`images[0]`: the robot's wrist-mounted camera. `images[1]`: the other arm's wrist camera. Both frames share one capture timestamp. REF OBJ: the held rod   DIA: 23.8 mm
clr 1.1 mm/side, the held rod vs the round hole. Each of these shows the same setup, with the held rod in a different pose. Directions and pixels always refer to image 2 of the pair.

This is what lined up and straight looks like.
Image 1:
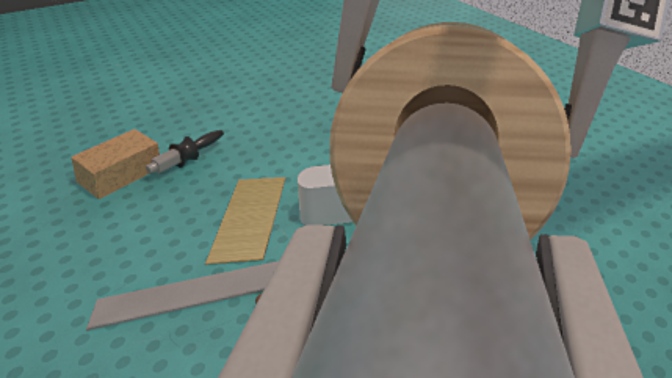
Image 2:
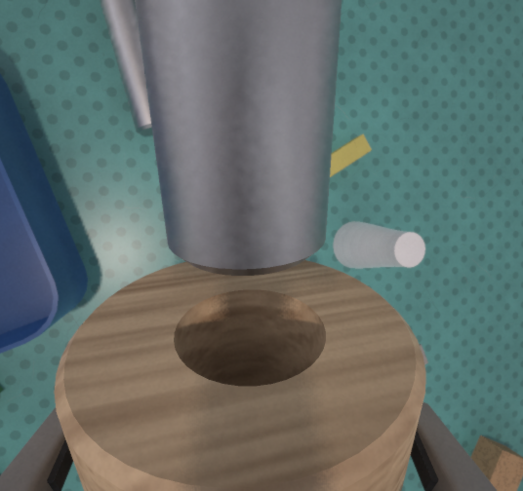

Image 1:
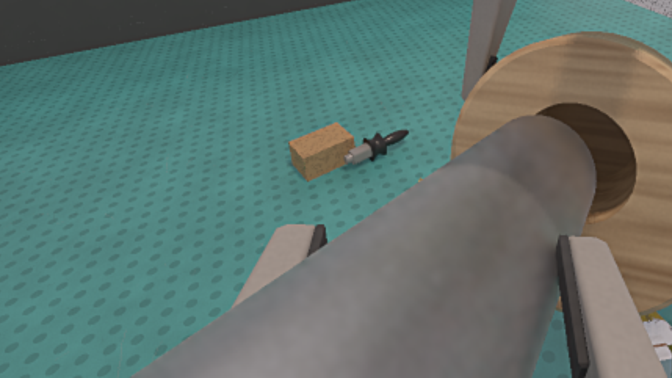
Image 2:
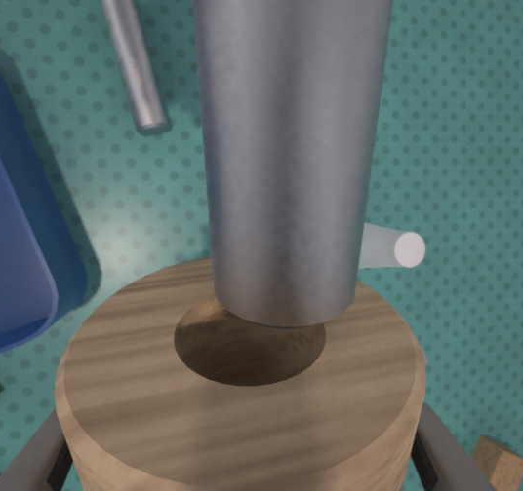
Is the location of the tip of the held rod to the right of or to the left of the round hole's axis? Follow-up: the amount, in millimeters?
6 mm right
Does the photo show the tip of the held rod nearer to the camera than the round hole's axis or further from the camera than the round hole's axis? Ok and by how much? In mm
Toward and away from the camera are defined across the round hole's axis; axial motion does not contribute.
3 mm further

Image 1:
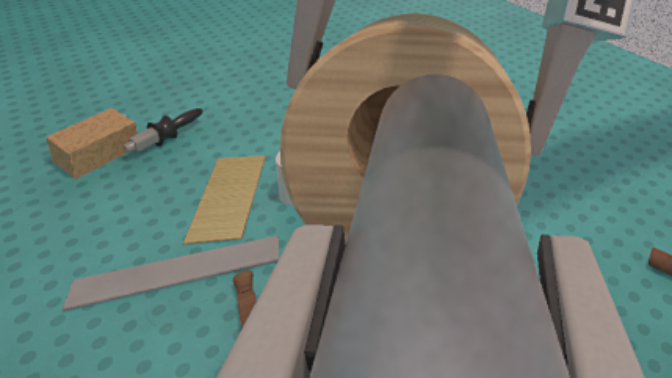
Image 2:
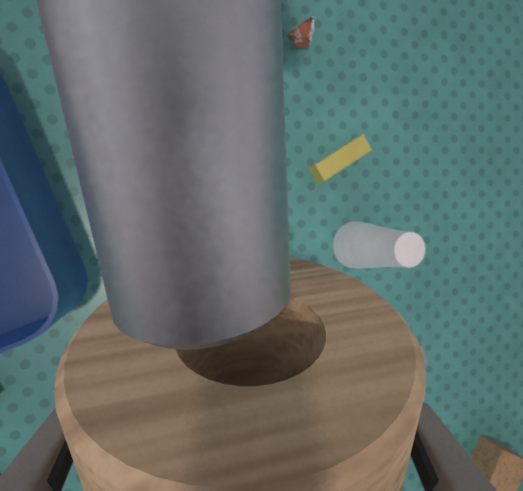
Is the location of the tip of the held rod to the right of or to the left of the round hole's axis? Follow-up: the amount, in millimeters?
7 mm left
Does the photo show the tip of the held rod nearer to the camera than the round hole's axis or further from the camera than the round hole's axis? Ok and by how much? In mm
8 mm nearer

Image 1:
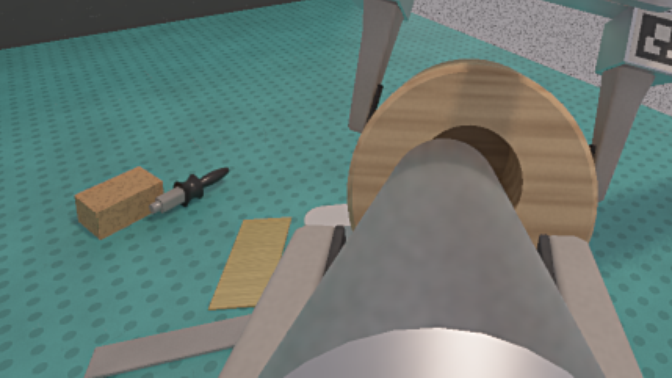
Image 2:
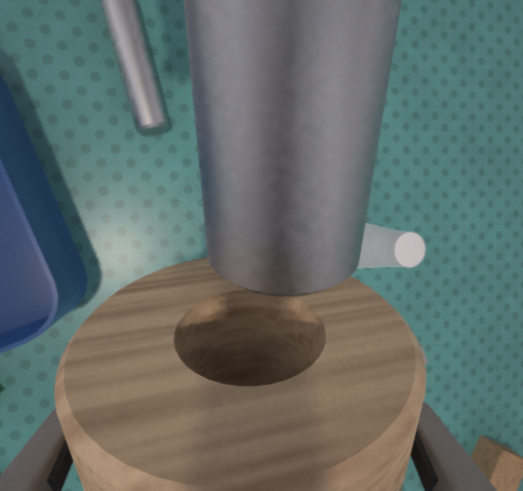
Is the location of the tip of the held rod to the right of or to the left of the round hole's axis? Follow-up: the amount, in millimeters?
6 mm right
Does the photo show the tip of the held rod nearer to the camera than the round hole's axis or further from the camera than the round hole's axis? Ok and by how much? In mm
1 mm further

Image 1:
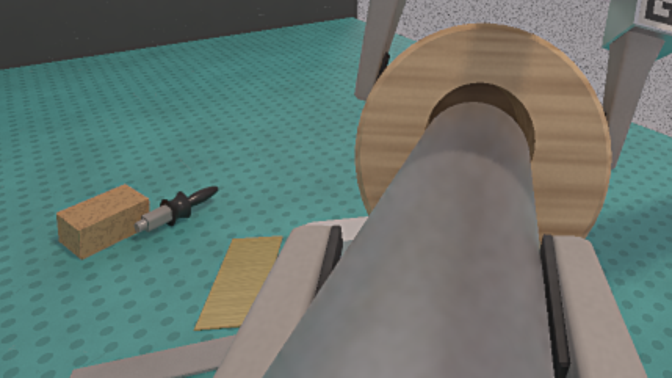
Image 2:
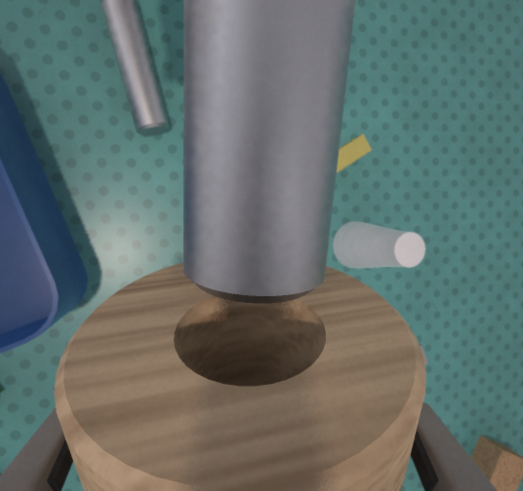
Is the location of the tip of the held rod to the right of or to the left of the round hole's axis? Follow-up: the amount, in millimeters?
1 mm right
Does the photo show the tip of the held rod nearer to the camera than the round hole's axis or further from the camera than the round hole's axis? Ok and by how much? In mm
3 mm further
